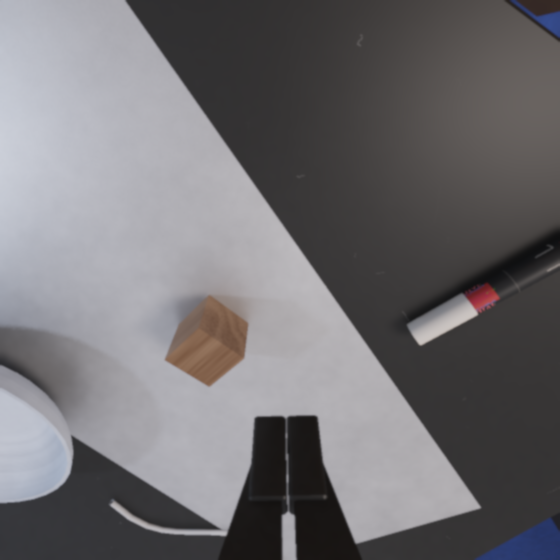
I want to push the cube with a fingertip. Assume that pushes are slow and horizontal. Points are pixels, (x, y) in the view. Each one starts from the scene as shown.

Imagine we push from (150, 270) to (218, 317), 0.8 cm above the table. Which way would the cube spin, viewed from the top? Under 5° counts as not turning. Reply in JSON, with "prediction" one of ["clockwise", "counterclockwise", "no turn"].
{"prediction": "clockwise"}

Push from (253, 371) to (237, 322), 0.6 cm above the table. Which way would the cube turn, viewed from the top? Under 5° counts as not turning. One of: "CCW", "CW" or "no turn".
CCW

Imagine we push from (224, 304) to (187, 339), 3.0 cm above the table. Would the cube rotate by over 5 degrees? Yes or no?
Yes

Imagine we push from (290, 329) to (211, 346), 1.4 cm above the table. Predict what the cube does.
It slides, and turns clockwise by about 35° (seen from above).

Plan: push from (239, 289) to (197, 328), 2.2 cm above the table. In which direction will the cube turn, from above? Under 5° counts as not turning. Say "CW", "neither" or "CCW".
CCW

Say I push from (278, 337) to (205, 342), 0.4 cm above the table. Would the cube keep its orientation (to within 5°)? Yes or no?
No

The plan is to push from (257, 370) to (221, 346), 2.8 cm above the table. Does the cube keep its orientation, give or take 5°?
No.

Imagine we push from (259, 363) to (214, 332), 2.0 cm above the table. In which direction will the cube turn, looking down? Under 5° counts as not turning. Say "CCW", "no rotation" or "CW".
CCW
